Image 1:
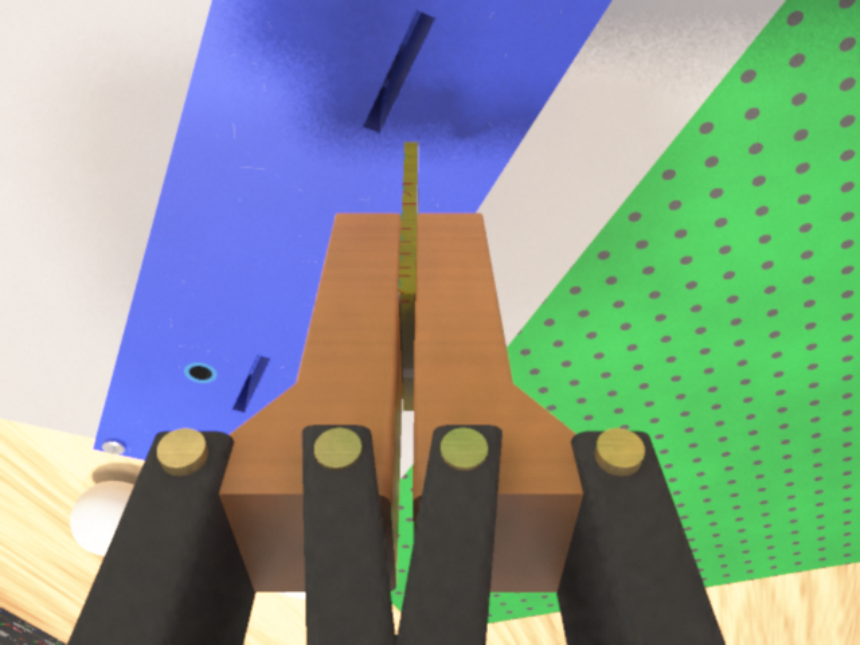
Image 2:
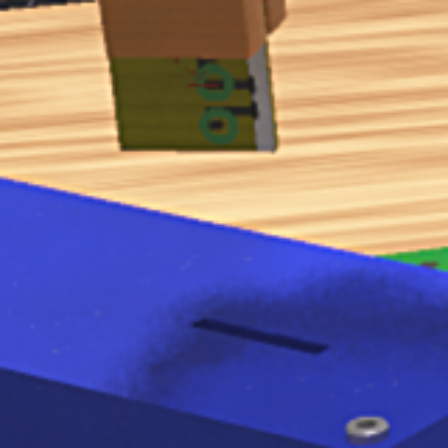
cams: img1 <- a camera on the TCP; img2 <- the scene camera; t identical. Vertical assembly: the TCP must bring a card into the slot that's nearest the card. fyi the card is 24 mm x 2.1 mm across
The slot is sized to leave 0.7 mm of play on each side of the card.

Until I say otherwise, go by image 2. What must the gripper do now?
Roll the card 25° clockwise, as seen from its tail end. Move the card 5.5 mm right and 1.0 mm away from the camera. Then guide it straight in.
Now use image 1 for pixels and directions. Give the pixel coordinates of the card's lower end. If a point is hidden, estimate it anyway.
[412, 204]
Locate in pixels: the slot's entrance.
[397, 76]
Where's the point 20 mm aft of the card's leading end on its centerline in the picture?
[410, 293]
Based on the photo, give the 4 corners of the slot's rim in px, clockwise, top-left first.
[416, 10], [435, 18], [379, 133], [362, 127]
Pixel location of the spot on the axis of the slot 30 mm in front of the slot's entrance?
[394, 177]
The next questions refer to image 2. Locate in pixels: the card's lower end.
[199, 150]
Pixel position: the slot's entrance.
[259, 335]
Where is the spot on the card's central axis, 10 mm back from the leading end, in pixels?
[191, 85]
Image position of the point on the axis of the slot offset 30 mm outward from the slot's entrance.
[236, 148]
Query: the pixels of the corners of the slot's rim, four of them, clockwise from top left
[189, 325], [204, 317], [331, 346], [316, 354]
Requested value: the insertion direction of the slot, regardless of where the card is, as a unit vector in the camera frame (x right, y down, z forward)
[0.05, 0.89, 0.45]
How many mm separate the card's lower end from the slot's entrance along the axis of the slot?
30.7 mm
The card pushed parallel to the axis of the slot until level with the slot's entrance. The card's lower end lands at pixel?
[223, 342]
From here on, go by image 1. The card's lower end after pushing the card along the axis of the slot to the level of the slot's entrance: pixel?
[412, 99]
